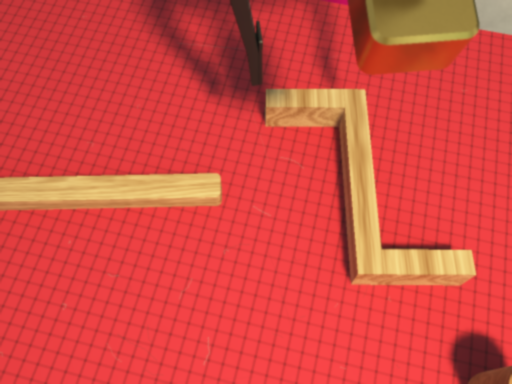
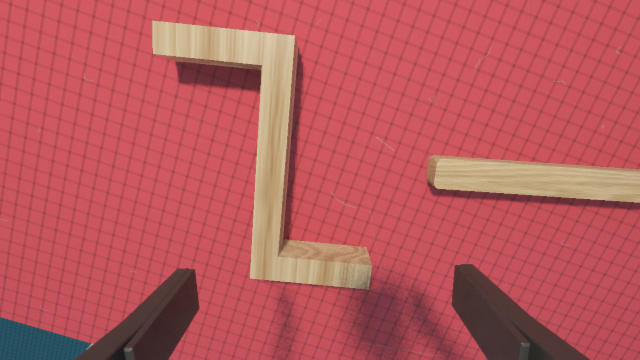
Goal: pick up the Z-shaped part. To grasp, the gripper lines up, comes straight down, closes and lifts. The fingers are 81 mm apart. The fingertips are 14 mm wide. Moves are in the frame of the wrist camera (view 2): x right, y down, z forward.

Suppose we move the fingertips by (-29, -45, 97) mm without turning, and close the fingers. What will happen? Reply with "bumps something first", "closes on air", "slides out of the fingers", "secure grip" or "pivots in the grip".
secure grip

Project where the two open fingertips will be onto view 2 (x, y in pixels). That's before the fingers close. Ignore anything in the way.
(210, 163) and (340, 160)

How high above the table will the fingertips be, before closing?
19 mm
